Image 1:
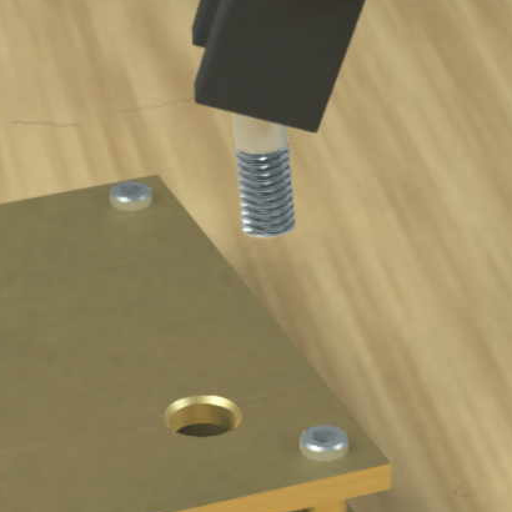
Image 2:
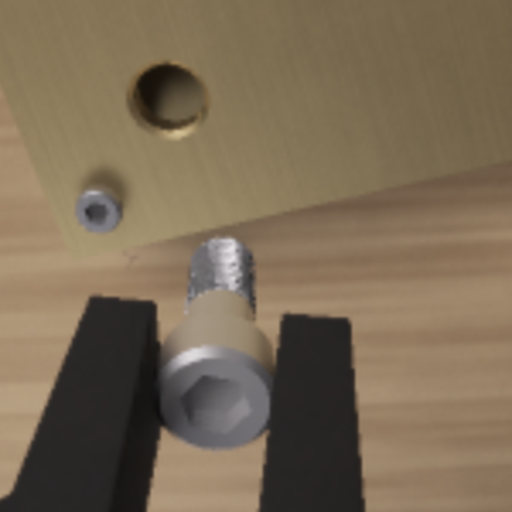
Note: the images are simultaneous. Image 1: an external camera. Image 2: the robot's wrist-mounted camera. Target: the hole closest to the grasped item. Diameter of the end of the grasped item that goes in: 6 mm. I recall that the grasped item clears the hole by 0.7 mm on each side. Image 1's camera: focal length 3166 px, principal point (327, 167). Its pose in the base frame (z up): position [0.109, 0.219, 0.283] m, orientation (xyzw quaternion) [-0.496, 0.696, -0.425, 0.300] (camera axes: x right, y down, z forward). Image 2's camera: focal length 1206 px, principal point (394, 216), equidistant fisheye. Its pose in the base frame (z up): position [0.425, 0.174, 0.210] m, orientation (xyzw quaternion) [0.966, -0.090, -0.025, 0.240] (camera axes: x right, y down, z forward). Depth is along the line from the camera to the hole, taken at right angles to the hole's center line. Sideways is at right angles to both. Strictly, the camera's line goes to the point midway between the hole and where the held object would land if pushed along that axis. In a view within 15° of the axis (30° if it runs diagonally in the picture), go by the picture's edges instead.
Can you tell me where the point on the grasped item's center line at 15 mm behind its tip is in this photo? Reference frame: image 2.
(218, 350)
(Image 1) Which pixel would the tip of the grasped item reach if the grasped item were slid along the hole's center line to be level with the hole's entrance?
(269, 375)
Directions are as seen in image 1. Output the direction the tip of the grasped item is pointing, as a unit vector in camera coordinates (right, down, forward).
[0.07, 0.93, 0.37]
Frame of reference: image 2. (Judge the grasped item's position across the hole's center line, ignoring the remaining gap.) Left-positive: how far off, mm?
-10.1 mm
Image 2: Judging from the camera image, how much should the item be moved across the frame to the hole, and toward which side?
10.1 mm toward the left
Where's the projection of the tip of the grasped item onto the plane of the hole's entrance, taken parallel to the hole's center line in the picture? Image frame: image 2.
(246, 174)
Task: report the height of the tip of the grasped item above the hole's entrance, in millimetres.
18.7
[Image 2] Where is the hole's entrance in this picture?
(167, 99)
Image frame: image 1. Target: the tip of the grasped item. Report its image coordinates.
(269, 228)
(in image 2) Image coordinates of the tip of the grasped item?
(223, 265)
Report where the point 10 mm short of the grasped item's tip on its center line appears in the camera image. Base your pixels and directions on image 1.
(261, 144)
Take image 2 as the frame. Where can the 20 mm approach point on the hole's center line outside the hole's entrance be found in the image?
(128, 188)
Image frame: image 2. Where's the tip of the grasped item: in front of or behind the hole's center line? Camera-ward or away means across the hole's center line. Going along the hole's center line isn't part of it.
Behind
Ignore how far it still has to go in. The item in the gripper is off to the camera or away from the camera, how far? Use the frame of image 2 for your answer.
Away from the camera, 5.1 mm.
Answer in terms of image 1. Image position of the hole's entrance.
(202, 416)
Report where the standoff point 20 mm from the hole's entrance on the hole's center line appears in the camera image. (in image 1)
(200, 256)
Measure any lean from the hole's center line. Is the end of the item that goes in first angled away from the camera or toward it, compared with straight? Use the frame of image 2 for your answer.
away
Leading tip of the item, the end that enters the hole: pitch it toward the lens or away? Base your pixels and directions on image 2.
Toward the lens
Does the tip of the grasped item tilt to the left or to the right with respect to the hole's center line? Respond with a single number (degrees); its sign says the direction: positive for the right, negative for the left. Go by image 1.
4
